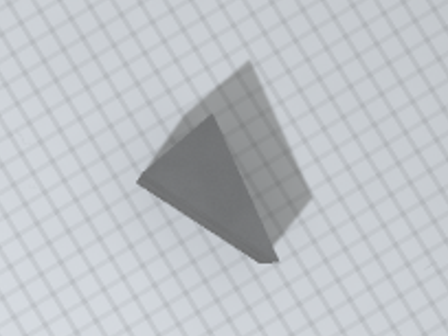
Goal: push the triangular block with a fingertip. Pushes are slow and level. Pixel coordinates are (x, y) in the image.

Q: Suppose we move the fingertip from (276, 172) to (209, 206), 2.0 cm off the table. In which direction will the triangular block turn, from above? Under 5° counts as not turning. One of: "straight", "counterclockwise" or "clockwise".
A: clockwise
